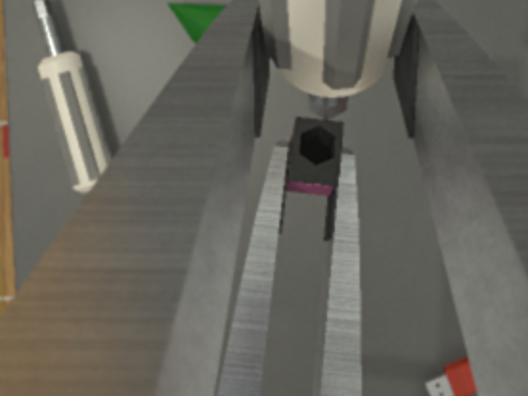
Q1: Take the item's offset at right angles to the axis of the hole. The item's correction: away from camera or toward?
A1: Toward the camera.
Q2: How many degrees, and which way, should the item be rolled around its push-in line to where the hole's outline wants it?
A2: 5° clockwise.
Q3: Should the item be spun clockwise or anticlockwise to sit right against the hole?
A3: clockwise
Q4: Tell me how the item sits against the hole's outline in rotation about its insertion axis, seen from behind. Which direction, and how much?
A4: Counterclockwise, 5 degrees
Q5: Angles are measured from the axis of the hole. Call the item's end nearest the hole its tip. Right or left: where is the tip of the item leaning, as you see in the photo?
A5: right
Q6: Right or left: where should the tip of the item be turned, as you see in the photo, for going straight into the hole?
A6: left
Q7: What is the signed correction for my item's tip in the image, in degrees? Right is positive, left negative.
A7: -5°
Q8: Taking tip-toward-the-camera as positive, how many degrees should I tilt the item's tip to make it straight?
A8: 2 degrees
